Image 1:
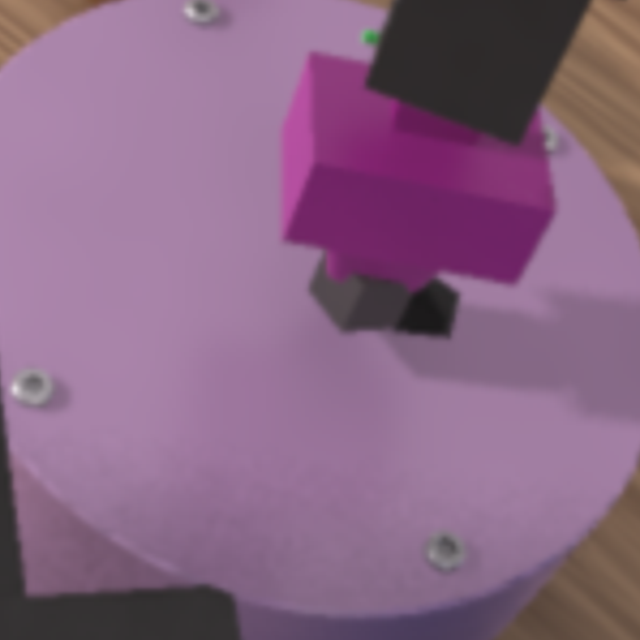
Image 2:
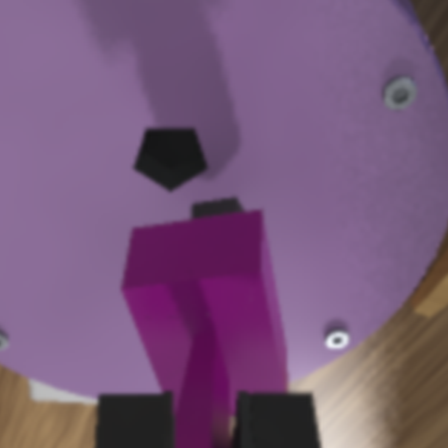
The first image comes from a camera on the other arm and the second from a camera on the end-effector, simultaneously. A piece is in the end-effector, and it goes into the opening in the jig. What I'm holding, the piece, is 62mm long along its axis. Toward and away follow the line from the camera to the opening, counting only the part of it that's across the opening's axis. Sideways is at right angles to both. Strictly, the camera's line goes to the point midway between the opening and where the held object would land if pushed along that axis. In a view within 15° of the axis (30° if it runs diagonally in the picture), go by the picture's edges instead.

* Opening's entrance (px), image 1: (418, 301)
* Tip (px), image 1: (354, 300)
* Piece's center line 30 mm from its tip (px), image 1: (420, 155)
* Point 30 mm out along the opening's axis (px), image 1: (484, 176)
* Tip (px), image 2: (220, 224)
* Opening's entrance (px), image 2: (170, 158)
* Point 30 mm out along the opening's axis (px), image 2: (172, 262)
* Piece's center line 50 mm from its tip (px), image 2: (207, 427)
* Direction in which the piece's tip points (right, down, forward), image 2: [0.06, -0.79, 0.61]
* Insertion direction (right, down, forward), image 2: [-0.03, -0.79, 0.61]
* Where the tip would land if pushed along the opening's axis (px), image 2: (218, 203)
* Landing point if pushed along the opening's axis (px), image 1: (341, 325)
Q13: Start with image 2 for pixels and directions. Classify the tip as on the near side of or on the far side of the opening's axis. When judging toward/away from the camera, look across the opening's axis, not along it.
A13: Far side
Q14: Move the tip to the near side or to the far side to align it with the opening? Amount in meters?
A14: Near side, 0.0110 m
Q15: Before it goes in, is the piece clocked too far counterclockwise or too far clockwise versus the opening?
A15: counterclockwise
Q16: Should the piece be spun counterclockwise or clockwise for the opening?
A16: Clockwise
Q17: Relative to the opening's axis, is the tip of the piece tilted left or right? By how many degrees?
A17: Right, 5°
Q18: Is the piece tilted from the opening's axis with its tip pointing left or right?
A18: Right
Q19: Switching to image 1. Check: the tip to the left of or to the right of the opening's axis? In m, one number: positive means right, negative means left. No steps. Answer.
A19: -0.0088
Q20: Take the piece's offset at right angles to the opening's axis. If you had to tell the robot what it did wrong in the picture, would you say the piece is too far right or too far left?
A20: I'd say it's too far left.
